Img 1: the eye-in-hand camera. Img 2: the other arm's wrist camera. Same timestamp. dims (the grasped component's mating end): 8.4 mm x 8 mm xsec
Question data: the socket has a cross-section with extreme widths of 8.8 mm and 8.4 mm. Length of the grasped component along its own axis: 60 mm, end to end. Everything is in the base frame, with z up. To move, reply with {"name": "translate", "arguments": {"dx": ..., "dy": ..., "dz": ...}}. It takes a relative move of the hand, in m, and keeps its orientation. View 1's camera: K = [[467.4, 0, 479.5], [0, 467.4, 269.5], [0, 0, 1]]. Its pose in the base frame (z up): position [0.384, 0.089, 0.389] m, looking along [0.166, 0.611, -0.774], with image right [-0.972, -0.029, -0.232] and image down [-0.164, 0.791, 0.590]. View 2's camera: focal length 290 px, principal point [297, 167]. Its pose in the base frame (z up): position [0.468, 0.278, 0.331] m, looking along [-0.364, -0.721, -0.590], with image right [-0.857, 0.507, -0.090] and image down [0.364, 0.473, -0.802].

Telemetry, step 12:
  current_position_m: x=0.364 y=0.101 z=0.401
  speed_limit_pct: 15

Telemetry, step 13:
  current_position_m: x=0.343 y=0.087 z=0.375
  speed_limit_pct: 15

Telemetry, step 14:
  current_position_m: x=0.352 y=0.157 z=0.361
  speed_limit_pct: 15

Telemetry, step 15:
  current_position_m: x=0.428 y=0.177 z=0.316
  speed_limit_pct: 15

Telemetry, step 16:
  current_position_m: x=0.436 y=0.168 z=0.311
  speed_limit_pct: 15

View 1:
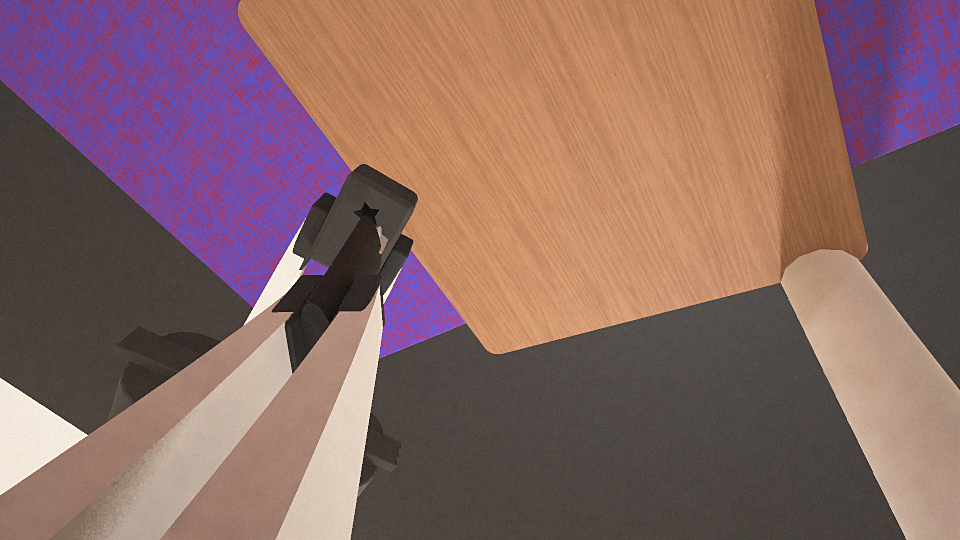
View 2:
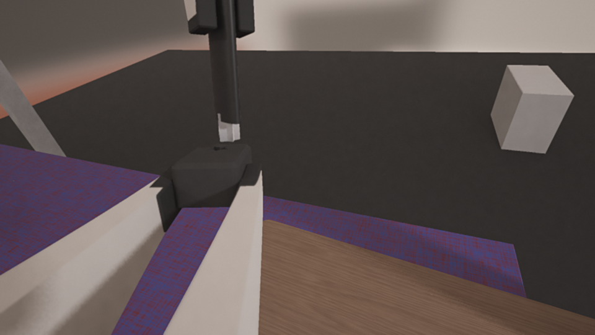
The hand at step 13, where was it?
x=0.343 y=0.087 z=0.375
